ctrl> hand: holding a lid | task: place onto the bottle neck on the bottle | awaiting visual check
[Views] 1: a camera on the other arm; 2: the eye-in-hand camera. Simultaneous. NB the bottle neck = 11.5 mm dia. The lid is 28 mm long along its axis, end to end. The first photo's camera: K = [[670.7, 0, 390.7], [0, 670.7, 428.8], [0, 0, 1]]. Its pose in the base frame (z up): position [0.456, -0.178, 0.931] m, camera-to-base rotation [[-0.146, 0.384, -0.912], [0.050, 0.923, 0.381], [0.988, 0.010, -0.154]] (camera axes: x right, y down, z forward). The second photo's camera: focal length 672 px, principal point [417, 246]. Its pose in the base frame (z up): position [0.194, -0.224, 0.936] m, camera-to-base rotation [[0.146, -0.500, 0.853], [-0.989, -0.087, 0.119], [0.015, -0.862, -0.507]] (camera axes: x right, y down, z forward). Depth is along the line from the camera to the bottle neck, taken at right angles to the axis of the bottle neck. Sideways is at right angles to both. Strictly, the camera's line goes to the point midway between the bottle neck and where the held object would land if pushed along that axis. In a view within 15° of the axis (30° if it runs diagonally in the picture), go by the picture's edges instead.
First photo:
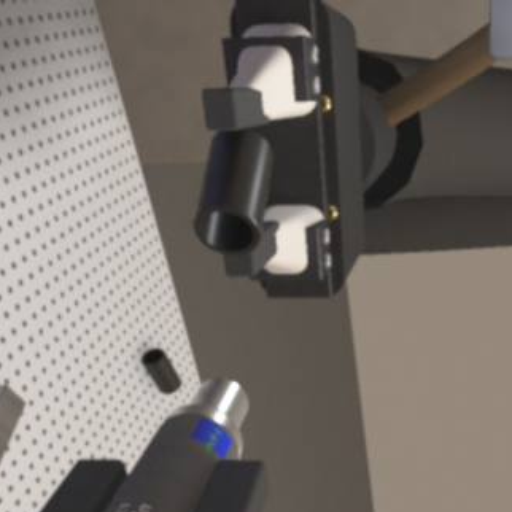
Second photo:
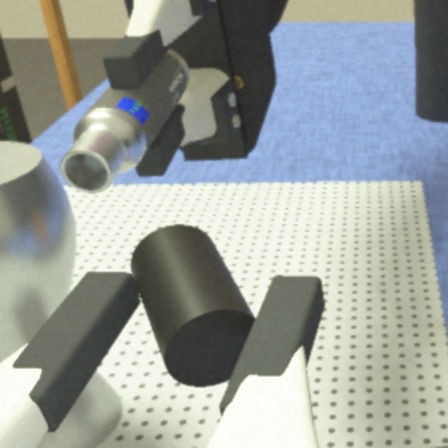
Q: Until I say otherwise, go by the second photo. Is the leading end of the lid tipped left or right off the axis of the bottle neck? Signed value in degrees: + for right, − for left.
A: -22

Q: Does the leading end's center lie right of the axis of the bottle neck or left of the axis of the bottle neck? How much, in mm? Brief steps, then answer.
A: Leading end at [174, 259], bottle neck at [86, 172]
Gap along the axis ≈ 32.3 mm
Pushed straight on, it lands at [209, 179]
Its miss has a component of 109.3 px right
Scale that way ≈ 4.65 px/mm
Offset = 109.3 / 4.65 = 23.5 mm
So: 23.5 mm right

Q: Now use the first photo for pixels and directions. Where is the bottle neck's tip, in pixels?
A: [222, 400]

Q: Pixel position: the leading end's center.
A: [227, 232]

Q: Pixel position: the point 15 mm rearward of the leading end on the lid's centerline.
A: [235, 188]

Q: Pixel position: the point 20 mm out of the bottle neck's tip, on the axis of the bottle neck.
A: [245, 358]

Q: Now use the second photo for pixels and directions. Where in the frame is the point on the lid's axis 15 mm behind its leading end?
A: [194, 303]

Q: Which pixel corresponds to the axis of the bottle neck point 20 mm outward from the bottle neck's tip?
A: [51, 218]

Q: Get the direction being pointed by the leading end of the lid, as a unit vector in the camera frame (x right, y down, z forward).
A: [-0.49, -0.51, 0.71]

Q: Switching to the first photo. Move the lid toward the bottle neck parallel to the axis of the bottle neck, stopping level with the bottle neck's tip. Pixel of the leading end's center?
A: [183, 282]

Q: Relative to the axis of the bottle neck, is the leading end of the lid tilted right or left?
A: right

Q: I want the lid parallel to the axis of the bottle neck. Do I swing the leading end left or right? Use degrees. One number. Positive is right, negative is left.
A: -18

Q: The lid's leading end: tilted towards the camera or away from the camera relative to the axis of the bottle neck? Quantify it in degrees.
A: 20 deg away
